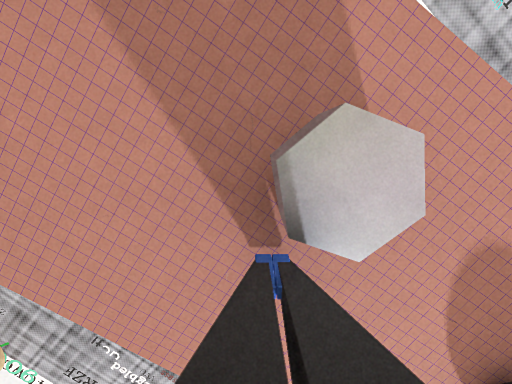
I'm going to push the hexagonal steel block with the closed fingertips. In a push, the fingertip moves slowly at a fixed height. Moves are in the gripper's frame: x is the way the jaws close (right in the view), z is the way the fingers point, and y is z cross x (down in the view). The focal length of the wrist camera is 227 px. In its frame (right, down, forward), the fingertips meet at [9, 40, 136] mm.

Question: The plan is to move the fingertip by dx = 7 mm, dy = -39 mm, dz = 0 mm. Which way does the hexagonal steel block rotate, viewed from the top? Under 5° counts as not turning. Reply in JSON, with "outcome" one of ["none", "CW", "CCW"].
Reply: {"outcome": "CW"}
